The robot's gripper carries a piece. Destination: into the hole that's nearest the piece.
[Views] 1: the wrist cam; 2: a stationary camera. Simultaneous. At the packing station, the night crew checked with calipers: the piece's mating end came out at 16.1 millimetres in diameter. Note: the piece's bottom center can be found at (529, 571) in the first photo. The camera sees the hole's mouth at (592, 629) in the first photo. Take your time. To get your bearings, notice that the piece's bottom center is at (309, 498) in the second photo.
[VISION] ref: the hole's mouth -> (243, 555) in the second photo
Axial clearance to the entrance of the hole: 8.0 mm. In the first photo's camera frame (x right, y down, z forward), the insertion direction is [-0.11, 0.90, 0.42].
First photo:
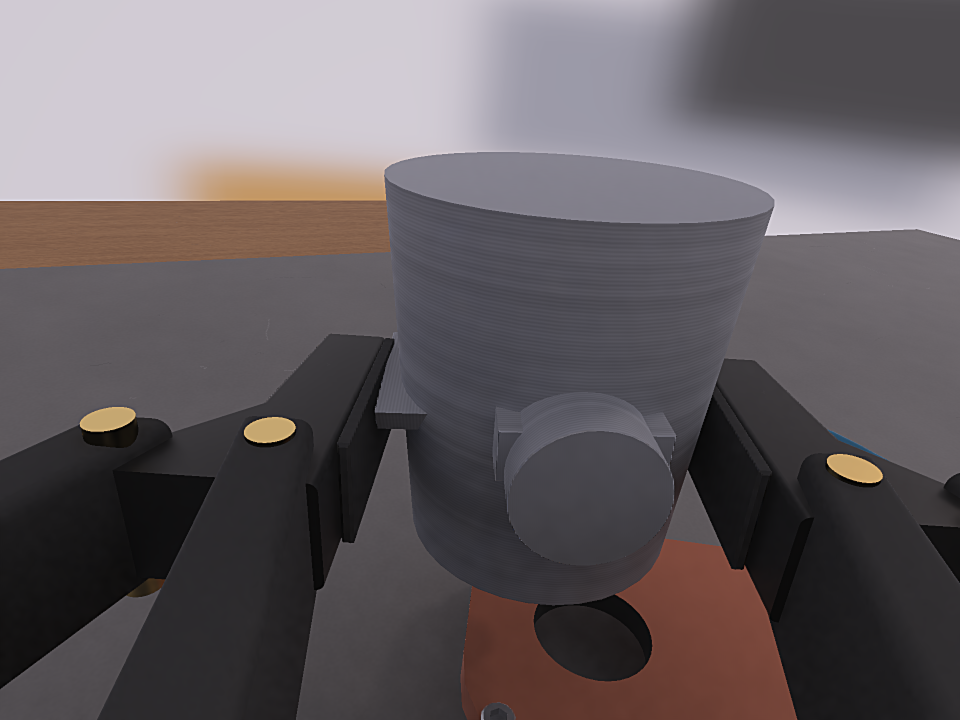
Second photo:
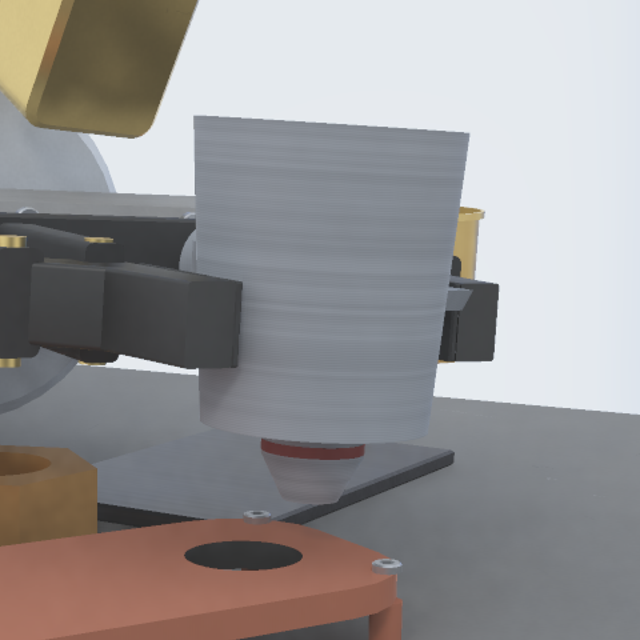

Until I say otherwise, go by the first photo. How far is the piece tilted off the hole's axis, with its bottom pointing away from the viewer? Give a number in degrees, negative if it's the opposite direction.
+1

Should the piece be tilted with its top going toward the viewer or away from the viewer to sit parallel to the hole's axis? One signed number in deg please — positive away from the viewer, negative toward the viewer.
+1

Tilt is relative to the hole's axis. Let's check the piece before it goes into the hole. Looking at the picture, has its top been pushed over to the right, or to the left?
Left

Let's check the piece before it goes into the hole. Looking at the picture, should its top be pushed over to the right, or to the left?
Right

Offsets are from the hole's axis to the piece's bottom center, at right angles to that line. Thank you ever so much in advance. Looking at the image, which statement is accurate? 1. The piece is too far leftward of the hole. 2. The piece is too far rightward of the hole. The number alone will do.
1
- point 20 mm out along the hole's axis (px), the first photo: (617, 526)
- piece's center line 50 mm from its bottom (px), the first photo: (565, 249)
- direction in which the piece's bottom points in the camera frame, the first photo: [-0.05, 0.90, 0.43]
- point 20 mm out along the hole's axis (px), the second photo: (245, 427)
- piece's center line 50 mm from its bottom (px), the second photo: (329, 177)
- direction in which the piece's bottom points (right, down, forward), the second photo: [-0.06, 0.99, 0.11]
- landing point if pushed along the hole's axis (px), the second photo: (308, 549)
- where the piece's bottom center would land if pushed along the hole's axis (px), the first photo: (522, 610)

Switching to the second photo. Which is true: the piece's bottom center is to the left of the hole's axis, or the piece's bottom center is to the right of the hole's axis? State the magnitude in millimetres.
right, 10 mm

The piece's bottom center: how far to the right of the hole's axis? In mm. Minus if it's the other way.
+10
